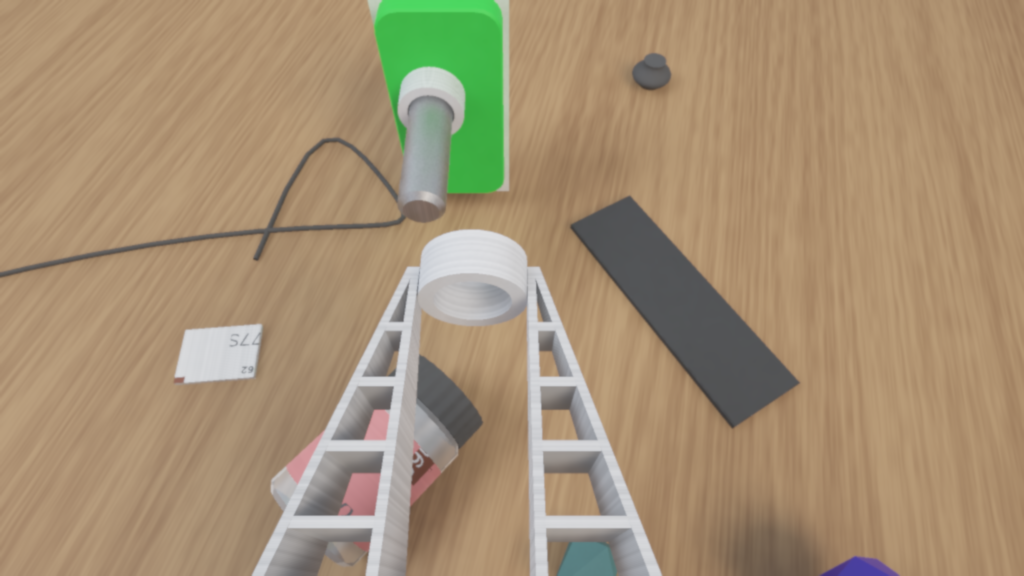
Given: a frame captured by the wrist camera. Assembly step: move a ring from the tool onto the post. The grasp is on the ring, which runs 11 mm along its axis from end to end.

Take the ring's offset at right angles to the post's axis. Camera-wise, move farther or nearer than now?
Farther

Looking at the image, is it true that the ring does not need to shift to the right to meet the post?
Yes

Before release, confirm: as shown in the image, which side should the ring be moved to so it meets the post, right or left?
Left

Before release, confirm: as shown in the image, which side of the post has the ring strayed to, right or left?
Right
